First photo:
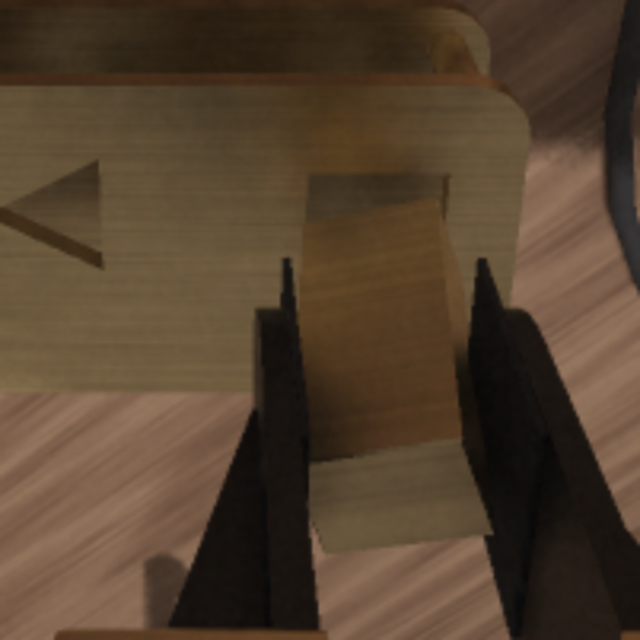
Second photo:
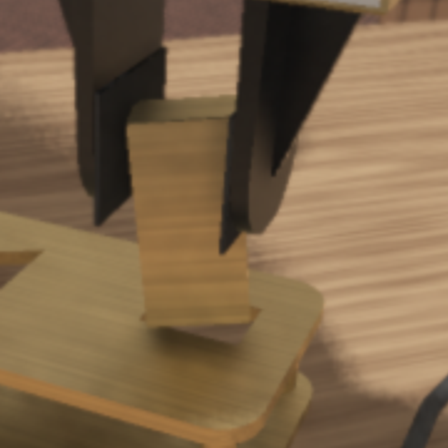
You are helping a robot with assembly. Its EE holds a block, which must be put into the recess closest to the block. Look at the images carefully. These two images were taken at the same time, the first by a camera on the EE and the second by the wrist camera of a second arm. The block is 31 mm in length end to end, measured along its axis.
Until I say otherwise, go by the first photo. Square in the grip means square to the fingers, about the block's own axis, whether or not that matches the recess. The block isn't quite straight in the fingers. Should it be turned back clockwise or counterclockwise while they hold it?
It should be turned back clockwise, 19.5 degrees.
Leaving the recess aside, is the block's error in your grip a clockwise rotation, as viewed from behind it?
No
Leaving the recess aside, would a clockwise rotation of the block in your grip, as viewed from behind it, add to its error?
No
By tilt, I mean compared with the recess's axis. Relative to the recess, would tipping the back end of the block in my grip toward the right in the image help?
Yes
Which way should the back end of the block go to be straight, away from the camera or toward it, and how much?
Away from the camera, 2.7 degrees.
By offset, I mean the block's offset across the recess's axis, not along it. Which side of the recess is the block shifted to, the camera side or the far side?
The far side, 2 mm.
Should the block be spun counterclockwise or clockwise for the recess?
Clockwise
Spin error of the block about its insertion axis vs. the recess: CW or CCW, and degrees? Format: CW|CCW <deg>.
CCW 19.6
